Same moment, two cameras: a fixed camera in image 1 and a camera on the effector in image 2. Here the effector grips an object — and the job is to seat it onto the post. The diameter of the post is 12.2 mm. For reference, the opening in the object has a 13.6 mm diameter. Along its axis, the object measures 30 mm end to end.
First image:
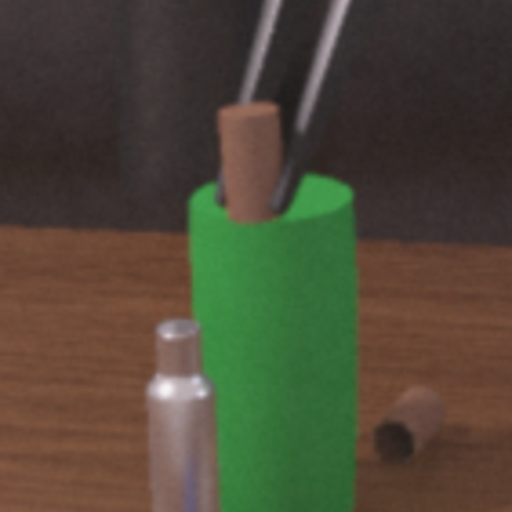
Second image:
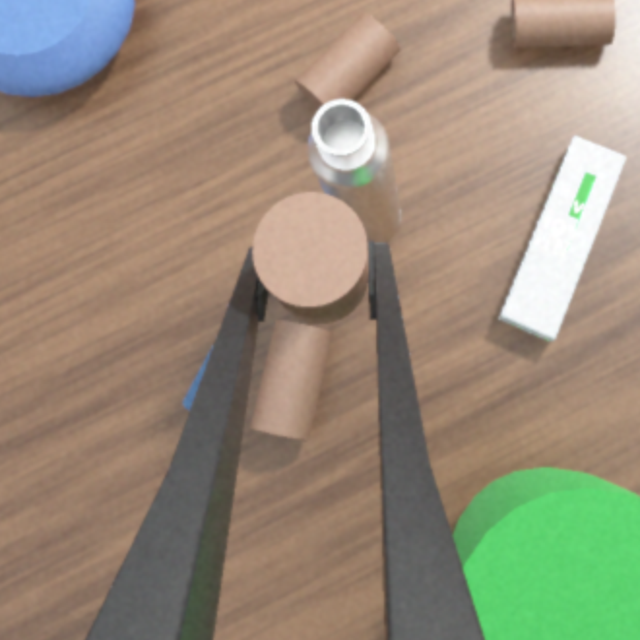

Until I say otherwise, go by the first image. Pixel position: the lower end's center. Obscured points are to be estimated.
[257, 215]
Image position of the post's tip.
[178, 327]
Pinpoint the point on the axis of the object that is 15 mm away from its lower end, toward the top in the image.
[252, 163]
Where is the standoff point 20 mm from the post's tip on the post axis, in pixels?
[175, 255]
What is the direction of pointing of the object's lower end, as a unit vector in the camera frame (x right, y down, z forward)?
[0.09, 0.99, 0.06]
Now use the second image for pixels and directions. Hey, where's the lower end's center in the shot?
[321, 276]
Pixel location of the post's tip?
[341, 127]
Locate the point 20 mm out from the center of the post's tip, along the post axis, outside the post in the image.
[330, 97]
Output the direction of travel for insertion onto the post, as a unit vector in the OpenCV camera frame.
[0.05, 0.29, 0.96]
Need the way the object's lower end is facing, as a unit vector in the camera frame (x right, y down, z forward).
[-0.01, 0.29, 0.96]
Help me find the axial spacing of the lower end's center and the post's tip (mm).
22.6
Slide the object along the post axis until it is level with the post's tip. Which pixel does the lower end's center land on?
[334, 291]
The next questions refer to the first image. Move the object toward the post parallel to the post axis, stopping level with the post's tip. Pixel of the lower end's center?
[260, 293]
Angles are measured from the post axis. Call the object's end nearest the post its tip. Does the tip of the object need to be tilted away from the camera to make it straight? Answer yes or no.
yes
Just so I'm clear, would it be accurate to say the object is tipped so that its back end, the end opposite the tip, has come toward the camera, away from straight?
No
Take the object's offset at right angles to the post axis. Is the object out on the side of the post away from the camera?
Yes
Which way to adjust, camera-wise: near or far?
Near.
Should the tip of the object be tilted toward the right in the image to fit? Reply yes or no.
no
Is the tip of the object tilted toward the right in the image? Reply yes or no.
yes
